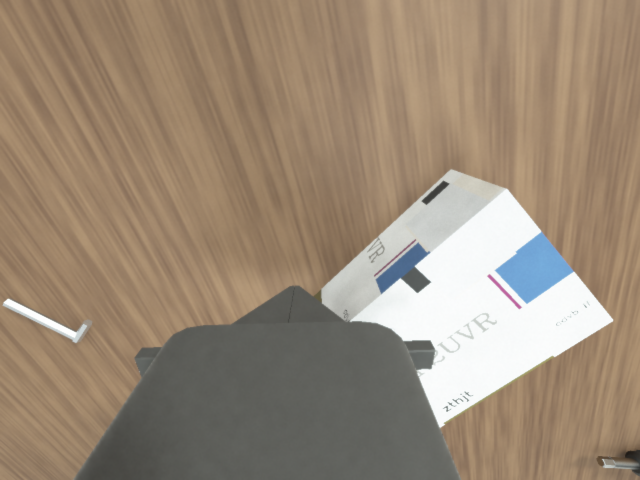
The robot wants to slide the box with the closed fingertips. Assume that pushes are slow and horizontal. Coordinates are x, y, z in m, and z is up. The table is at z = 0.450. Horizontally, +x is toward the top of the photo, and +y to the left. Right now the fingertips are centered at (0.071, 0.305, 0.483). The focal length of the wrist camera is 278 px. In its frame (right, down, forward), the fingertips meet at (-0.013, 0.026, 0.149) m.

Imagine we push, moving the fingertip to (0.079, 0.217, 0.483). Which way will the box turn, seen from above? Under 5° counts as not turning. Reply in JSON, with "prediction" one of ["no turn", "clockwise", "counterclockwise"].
{"prediction": "clockwise"}

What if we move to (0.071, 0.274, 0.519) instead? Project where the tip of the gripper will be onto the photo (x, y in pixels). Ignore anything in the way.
(364, 337)

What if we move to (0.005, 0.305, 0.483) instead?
(298, 378)

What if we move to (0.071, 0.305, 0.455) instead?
(297, 264)

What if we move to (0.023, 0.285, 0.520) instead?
(334, 417)
